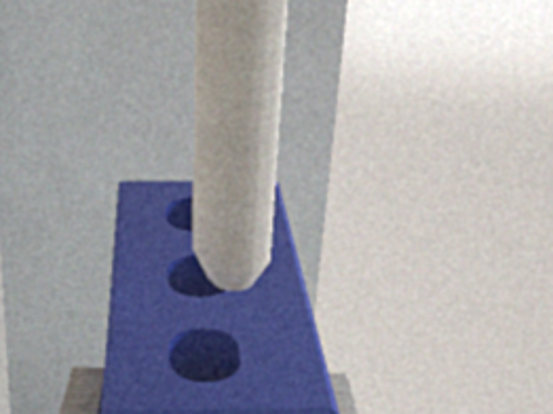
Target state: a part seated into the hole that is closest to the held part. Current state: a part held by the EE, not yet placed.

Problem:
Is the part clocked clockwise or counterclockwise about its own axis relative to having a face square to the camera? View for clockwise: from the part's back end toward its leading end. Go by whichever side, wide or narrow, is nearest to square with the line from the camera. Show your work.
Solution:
Across its leading end, its midline runs from [212, 281] to [246, 274]
Square to the camera, that would run from [210, 277] to [248, 278]
So it's rolled about 29° counterclockwise
=> Counterclockwise

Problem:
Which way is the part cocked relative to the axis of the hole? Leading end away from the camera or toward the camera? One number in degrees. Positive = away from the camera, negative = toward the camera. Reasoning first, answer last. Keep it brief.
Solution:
Leading end at [229, 278]
30 mm back along its center line: [238, 55]
If it were straight, that would be at [239, 57]
The difference has a component of 2.5 px away from the camera
At about 2.58 px/mm, that's 2.5 / 2.58 = 1.0 mm
Its back end leans asin(1.0 / 30) = 2° that way, so its leading end points toward the camera
=> -2

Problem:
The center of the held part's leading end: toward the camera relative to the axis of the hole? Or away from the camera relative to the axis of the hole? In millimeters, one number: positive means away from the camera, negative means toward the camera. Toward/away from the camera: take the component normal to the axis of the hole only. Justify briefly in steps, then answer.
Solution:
Leading end at [229, 278], hole at [204, 354]
Gap along the axis ≈ 11.6 mm
Pushed straight in, it lands at [226, 346]
Its miss has a component of 8.1 px away from the camera
Scale that way ≈ 3.9 px/mm
Offset = 8.1 / 3.9 = 2.1 mm
=> 2.1

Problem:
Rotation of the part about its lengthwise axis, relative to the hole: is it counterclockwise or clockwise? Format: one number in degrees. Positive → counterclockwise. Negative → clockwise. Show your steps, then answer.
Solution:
Across its leading end, its midline runs from [212, 281] to [246, 274]
Matched to the hole, that would run from [210, 278] to [248, 277]
So it's rolled about 24° counterclockwise
=> 24

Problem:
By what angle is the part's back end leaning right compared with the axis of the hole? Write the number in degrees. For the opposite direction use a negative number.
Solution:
0

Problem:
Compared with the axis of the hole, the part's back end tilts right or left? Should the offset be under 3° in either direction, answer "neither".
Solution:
neither

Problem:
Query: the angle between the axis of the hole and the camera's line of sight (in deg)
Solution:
55°

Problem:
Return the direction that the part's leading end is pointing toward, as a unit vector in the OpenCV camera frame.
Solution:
[-0.02, 0.81, 0.59]
